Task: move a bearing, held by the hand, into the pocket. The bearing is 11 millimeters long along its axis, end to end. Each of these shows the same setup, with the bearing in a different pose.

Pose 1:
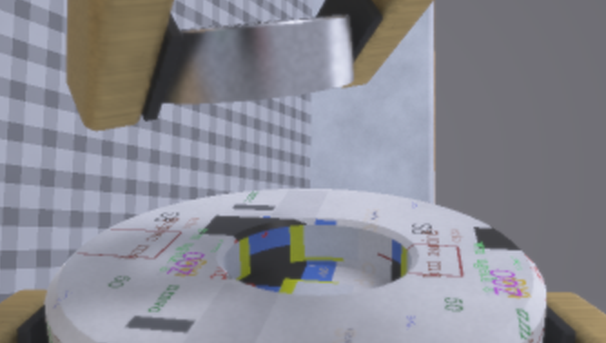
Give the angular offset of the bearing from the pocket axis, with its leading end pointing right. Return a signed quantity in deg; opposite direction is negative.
+4
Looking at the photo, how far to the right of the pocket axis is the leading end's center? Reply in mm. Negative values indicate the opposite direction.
-11
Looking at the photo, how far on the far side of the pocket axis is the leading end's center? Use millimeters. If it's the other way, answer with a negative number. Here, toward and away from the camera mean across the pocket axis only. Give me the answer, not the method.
-2
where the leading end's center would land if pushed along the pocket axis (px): (259, 257)

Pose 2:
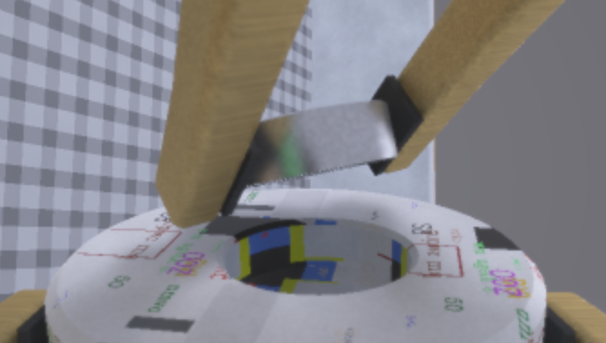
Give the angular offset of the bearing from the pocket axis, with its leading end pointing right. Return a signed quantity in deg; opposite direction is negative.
+11
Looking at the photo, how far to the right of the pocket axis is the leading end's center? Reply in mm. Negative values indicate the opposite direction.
-1
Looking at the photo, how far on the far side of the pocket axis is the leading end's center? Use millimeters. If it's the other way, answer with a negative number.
+8
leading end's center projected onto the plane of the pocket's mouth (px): (311, 235)

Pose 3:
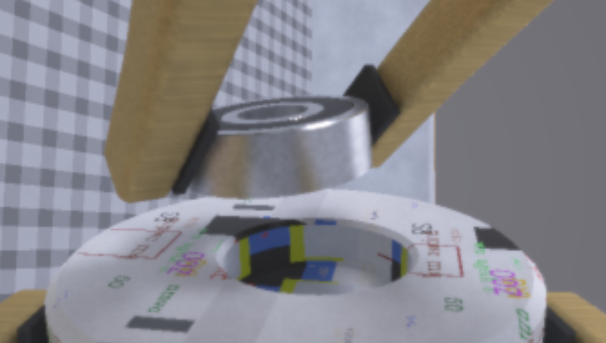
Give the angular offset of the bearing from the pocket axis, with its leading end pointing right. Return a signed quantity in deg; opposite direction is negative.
+5
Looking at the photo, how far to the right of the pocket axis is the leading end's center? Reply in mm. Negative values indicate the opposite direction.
-7
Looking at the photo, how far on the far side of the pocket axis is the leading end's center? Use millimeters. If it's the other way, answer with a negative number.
+1
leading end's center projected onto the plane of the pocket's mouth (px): (280, 248)

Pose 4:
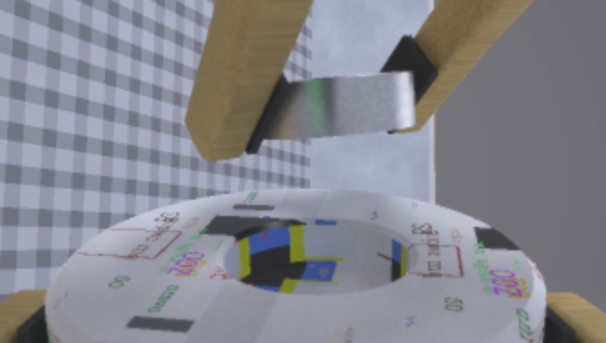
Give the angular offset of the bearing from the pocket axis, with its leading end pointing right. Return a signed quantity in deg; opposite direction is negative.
+4
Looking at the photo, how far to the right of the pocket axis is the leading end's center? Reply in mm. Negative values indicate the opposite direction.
+3
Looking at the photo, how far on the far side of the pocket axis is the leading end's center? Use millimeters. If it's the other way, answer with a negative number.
+17
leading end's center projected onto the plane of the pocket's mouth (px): (331, 219)

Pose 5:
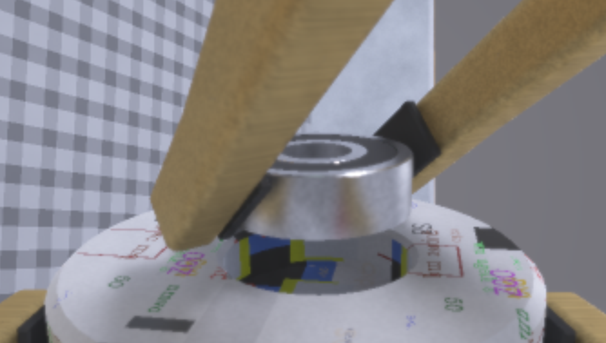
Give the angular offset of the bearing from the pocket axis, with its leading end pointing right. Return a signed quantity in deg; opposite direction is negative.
0
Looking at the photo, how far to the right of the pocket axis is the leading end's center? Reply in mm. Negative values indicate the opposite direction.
0
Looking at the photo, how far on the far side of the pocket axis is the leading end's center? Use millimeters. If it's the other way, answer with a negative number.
0
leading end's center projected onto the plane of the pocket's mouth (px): (317, 250)

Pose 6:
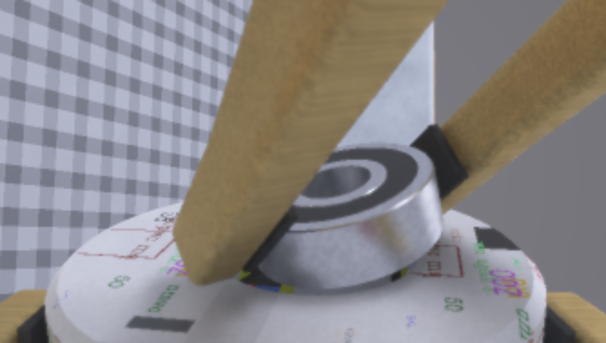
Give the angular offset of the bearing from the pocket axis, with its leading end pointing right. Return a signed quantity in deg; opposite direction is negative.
+13
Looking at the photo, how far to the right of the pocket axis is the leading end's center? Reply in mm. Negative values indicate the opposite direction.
+6
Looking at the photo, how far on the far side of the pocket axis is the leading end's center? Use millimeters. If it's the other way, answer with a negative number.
-3
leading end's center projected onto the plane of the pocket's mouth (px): (347, 256)

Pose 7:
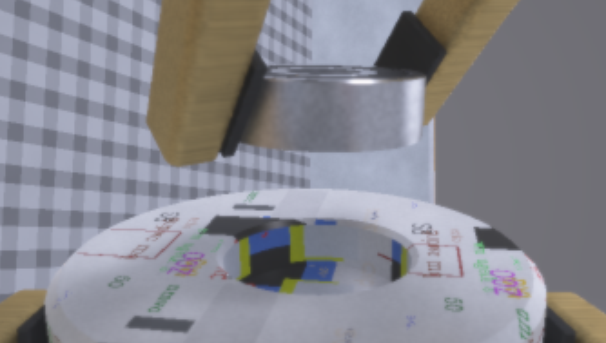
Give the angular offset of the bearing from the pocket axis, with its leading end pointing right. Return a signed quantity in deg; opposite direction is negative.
-2
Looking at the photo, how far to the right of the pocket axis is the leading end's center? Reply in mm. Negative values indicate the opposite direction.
+1
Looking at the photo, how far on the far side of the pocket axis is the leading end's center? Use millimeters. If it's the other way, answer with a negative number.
-2
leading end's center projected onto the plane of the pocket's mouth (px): (322, 255)

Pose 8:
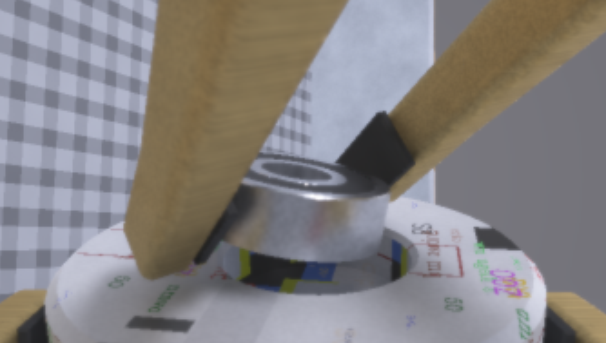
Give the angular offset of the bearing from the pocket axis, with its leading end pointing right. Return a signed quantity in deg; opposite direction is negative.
-10
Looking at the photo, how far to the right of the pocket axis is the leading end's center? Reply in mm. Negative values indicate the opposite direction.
-5
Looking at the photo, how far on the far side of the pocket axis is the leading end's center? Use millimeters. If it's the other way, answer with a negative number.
-2
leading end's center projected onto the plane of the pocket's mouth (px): (287, 254)
